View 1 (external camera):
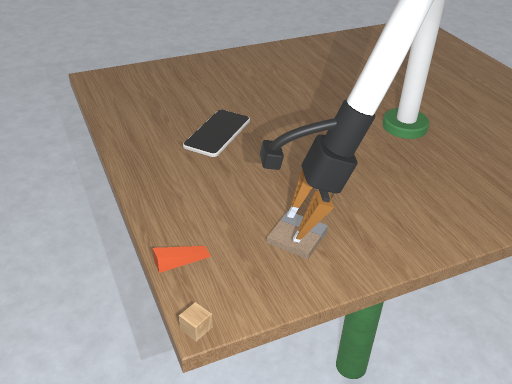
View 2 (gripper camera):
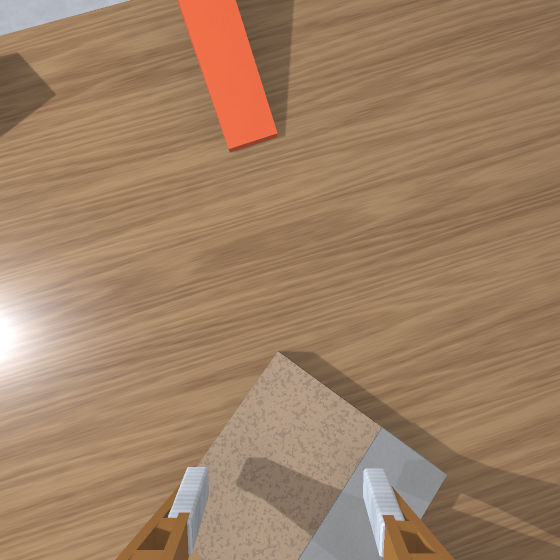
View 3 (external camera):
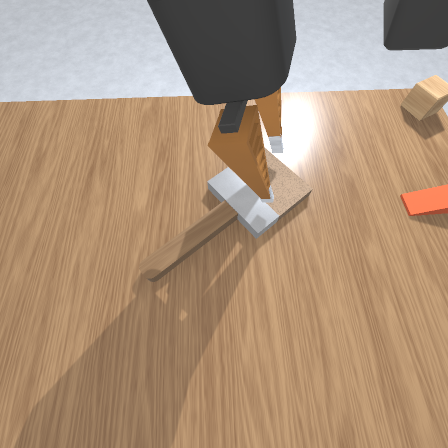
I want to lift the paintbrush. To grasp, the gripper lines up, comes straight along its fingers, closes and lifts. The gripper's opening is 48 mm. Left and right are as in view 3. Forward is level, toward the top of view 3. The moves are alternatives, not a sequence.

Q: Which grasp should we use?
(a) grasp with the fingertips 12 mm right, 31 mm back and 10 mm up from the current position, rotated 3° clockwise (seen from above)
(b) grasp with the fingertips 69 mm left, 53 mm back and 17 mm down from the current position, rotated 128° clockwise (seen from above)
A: (b)

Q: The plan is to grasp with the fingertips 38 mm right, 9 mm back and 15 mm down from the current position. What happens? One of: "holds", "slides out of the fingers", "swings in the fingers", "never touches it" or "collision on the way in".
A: slides out of the fingers

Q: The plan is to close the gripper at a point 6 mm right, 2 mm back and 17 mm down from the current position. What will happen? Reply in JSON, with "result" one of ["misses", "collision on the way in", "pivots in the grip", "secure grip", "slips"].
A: {"result": "collision on the way in"}

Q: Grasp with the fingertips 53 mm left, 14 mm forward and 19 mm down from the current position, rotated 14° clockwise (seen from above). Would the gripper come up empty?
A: Yes.

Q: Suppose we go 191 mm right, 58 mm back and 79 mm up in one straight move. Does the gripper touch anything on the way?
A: No

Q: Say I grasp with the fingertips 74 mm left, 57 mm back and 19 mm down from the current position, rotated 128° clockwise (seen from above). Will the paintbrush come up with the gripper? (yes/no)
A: yes

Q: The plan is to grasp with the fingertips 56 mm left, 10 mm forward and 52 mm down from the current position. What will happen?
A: A finger hits the table on the way in.

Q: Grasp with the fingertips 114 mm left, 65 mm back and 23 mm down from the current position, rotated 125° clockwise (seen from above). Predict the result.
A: A finger hits the paintbrush on the way in.

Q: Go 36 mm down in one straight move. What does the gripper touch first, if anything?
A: The paintbrush

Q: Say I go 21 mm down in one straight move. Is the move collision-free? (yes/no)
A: no

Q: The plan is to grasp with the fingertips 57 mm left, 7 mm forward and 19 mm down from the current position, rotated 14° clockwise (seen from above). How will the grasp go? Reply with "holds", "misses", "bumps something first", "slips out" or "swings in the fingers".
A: slips out

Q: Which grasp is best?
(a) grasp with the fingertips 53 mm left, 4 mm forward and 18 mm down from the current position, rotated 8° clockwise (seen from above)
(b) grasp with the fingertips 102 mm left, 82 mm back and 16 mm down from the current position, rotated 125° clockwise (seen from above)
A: (b)

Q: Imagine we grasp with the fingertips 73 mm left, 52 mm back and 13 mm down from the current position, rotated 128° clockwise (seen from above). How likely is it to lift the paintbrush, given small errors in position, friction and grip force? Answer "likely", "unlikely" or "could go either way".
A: could go either way
